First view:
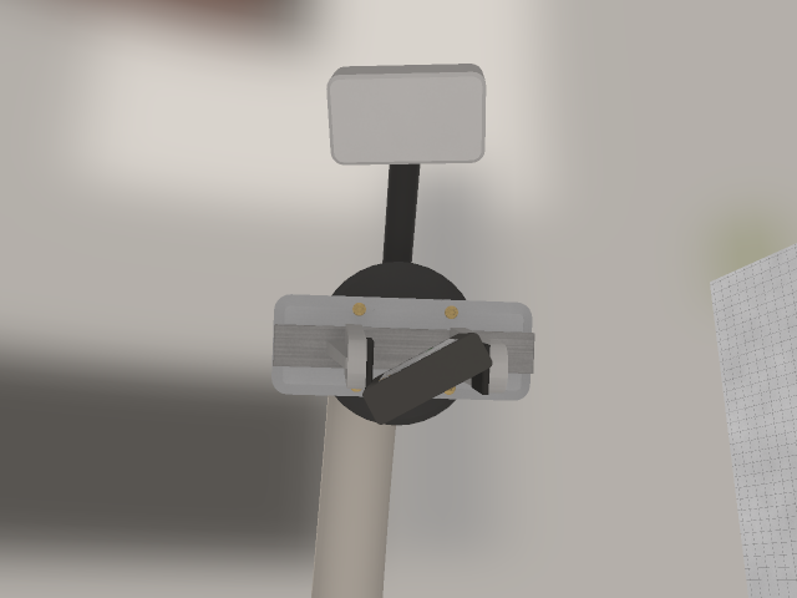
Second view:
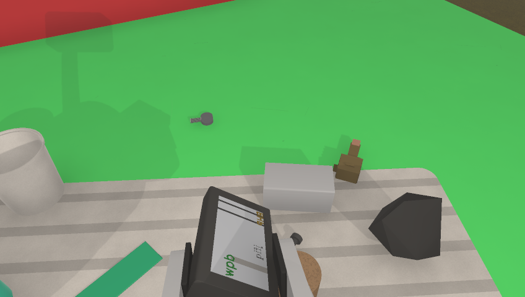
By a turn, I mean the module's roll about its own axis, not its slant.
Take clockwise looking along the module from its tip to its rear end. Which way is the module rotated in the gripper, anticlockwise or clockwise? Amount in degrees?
anticlockwise, 30°
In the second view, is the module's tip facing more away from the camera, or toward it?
away
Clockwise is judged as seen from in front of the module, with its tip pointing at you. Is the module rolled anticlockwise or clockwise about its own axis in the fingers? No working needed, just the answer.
anticlockwise
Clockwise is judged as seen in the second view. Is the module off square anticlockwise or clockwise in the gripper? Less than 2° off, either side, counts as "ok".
clockwise
